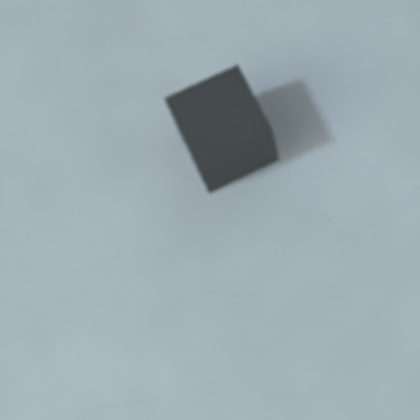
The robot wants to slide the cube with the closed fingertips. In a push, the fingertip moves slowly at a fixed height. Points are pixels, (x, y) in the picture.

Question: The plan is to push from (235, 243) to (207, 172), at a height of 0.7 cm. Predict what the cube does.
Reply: It slides, and turns clockwise by about 45° (seen from above).

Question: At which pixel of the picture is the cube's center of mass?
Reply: (223, 129)
